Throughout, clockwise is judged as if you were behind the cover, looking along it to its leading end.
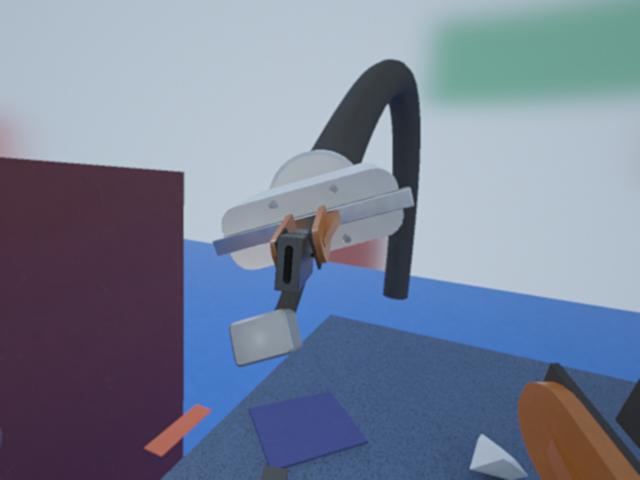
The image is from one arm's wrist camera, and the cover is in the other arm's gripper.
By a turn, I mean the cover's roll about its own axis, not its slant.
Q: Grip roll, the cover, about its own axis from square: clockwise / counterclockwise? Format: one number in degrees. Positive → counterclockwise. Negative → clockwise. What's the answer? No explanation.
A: 19.4
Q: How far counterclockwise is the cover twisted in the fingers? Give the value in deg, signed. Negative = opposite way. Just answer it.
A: 19.4
